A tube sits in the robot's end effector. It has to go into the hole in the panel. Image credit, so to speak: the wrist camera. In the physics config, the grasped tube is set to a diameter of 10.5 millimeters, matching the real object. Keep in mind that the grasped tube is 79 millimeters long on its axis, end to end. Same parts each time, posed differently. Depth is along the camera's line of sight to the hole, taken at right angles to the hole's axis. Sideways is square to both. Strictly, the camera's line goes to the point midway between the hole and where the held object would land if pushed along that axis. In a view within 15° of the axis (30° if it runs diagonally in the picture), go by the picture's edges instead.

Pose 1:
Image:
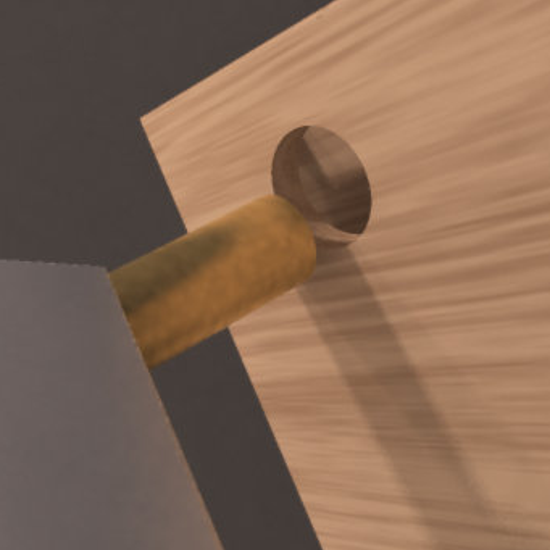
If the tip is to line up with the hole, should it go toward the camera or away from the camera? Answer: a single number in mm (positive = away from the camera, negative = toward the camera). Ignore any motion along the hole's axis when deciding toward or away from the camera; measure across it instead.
-5.5
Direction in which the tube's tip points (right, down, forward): [0.79, -0.46, 0.40]

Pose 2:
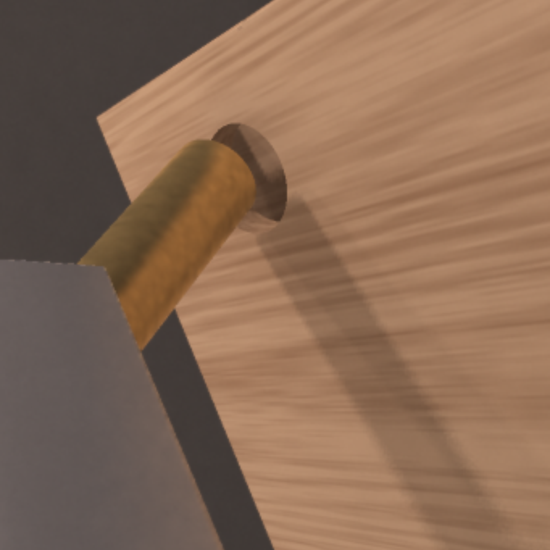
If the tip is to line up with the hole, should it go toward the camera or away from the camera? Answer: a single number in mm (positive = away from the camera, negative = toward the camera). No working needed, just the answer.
1.2
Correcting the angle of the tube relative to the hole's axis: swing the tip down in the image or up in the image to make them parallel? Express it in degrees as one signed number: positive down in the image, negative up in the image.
19
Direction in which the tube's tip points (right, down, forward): [0.50, -0.70, 0.51]

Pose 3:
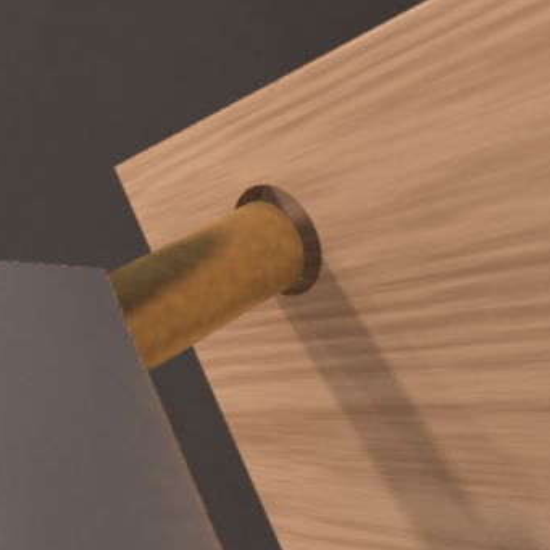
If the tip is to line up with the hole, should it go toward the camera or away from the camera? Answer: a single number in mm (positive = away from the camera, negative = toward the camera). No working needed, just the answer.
0.0
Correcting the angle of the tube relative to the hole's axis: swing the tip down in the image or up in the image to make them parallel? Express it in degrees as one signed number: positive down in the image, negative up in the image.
0
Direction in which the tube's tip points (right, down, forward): [0.74, -0.46, 0.48]

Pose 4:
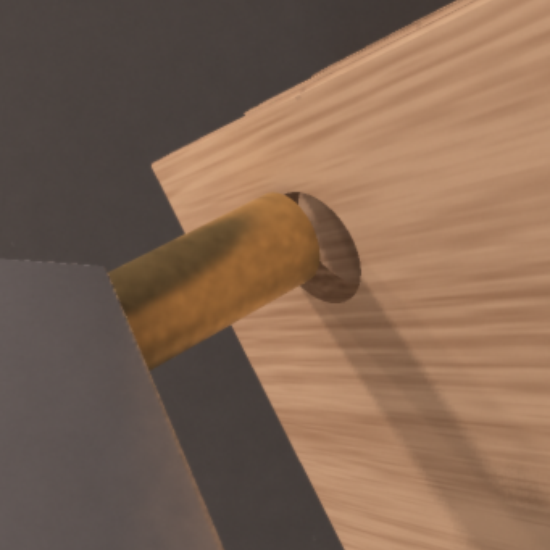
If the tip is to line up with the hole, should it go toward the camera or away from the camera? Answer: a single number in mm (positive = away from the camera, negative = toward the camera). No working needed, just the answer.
-1.1
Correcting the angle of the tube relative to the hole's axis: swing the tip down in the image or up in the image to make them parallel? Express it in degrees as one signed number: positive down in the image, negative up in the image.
-4
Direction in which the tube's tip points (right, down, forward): [0.80, -0.47, 0.38]

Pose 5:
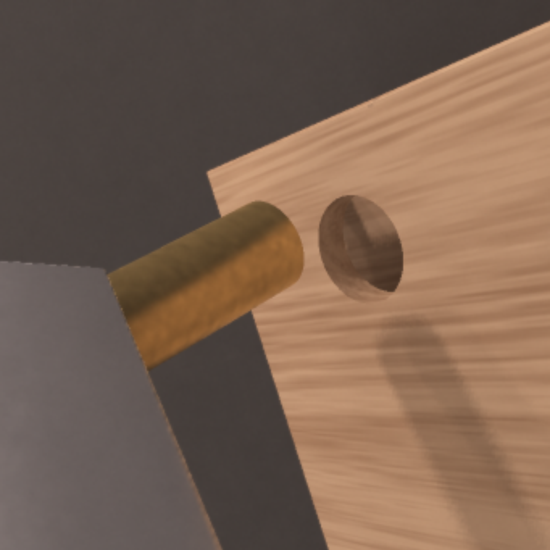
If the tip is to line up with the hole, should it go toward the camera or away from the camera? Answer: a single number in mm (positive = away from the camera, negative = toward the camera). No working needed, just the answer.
-0.6
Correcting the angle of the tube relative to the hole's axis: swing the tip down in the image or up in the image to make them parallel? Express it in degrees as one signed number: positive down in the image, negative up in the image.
6
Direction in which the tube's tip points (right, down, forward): [0.74, -0.46, 0.48]

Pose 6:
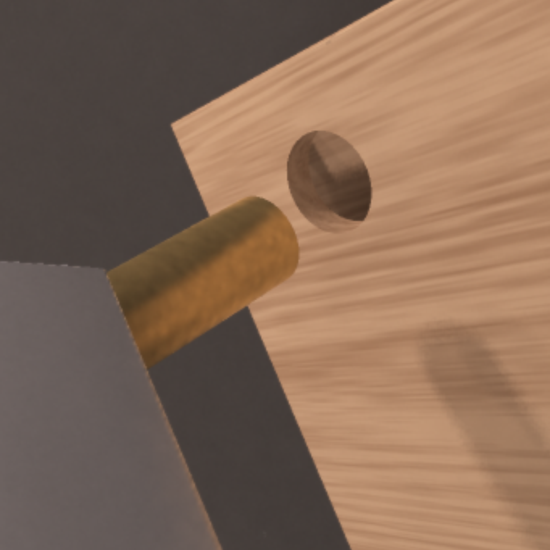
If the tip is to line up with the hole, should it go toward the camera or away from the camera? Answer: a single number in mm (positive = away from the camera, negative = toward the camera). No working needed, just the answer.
2.9
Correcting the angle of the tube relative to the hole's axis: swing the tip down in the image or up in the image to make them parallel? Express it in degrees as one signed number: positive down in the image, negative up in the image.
1
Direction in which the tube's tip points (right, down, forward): [0.72, -0.48, 0.50]

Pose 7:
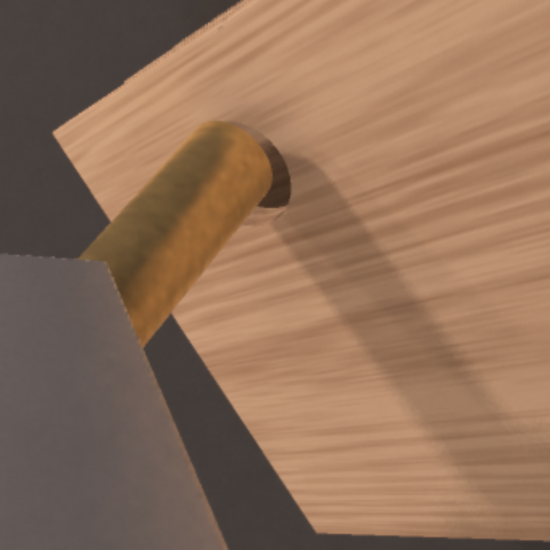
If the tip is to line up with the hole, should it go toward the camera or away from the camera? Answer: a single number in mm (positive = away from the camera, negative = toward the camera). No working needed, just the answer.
4.2
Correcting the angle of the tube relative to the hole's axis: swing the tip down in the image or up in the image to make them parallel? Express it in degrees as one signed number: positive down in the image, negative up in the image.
5
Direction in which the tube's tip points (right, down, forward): [0.56, -0.72, 0.41]

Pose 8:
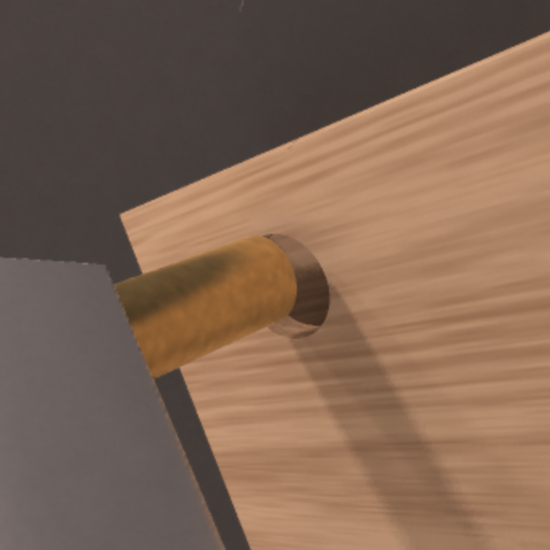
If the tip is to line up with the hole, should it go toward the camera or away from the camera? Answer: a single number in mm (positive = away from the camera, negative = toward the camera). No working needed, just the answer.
1.6
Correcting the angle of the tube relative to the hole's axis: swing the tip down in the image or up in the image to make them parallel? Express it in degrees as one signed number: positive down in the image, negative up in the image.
-4
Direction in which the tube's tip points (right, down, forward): [0.74, -0.35, 0.58]
